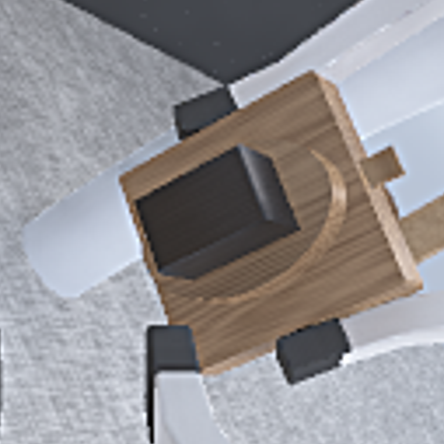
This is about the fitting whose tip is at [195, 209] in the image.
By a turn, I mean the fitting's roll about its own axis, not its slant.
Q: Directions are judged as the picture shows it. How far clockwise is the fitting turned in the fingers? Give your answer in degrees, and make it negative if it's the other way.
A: 4
